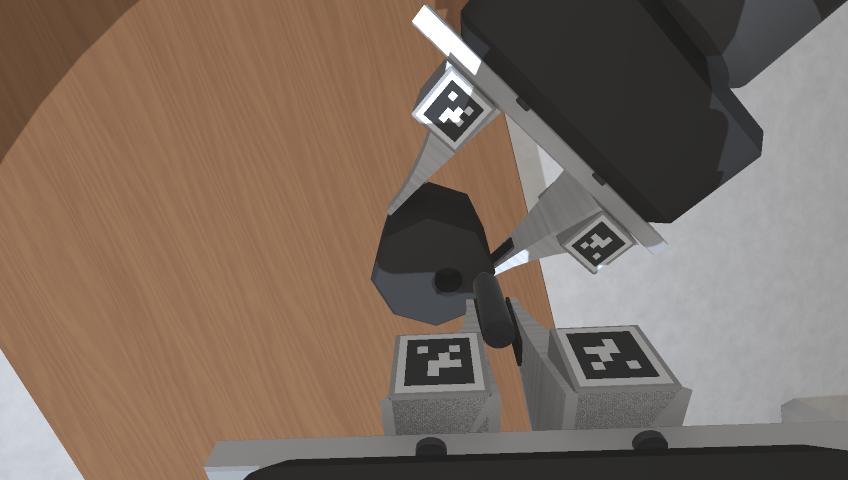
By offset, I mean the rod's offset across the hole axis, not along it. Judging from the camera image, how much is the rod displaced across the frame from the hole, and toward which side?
12 mm toward the right
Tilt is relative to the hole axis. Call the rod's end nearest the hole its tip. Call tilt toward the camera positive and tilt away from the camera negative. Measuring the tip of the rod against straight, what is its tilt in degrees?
-7°
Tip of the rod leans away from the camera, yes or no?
Yes
